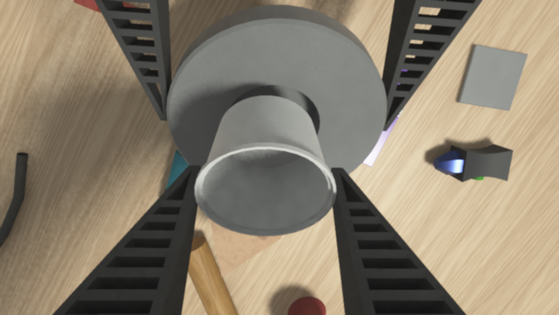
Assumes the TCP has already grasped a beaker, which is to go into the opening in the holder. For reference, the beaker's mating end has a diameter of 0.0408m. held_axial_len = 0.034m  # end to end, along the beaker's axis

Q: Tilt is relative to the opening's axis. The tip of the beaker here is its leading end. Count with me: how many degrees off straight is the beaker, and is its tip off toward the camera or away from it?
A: 2 degrees, toward the camera.
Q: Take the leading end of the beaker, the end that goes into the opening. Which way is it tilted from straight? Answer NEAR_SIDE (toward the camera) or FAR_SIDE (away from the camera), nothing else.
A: NEAR_SIDE
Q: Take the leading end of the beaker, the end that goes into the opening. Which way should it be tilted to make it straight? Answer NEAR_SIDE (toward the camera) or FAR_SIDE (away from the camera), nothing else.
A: FAR_SIDE
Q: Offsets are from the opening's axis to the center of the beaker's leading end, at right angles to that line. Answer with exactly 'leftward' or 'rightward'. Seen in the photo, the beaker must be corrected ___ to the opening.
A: rightward
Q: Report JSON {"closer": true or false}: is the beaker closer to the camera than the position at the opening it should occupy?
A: {"closer": true}
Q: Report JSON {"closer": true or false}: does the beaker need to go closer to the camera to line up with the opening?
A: {"closer": false}
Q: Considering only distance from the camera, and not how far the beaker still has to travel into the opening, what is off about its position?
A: It is too close to the camera
